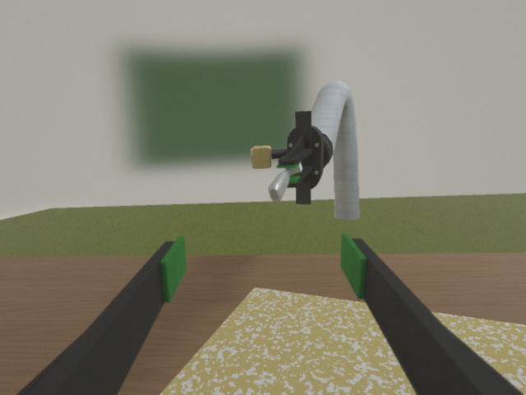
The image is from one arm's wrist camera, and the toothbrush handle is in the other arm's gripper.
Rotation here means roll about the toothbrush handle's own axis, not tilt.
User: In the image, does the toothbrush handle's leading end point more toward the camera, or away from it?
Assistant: toward

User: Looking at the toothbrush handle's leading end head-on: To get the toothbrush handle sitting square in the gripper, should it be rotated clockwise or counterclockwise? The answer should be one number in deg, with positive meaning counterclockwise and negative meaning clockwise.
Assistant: -16
